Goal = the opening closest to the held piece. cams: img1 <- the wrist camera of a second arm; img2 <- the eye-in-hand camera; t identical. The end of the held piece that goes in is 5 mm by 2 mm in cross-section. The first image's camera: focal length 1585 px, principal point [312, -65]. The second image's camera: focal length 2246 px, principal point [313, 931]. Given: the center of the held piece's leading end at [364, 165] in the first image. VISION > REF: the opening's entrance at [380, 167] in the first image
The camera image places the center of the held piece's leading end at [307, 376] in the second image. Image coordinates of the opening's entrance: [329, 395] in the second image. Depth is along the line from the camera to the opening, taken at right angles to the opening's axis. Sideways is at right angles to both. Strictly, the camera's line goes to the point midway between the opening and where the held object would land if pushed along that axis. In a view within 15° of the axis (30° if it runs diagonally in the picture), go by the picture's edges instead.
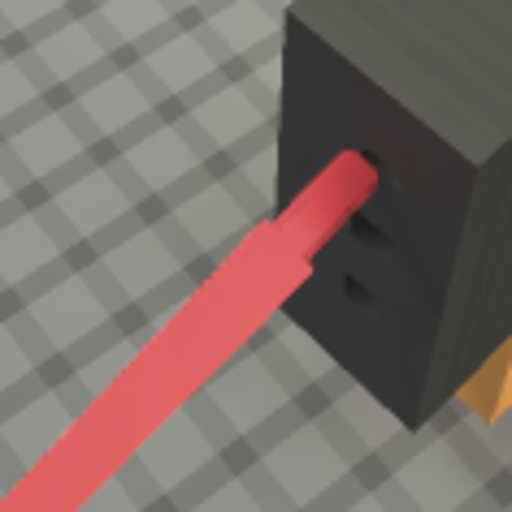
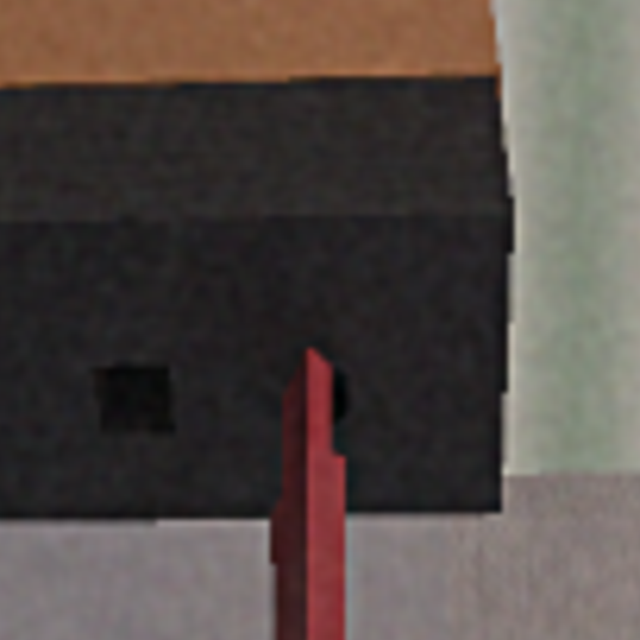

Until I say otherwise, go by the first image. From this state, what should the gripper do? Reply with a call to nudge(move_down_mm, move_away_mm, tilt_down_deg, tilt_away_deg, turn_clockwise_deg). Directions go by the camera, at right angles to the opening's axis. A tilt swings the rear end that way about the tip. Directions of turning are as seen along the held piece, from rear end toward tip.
nudge(1.2, -2.1, -5, 2, -23)
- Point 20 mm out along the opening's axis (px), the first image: [232, 296]
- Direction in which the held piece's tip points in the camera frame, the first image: [0.64, -0.58, 0.51]
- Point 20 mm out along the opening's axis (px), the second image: [331, 563]
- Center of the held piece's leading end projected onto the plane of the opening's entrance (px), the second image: [307, 374]
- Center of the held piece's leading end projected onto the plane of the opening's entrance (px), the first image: [366, 163]
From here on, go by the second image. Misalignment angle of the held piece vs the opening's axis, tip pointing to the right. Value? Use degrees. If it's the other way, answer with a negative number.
0
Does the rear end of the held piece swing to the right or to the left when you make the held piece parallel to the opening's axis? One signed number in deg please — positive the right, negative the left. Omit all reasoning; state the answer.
0
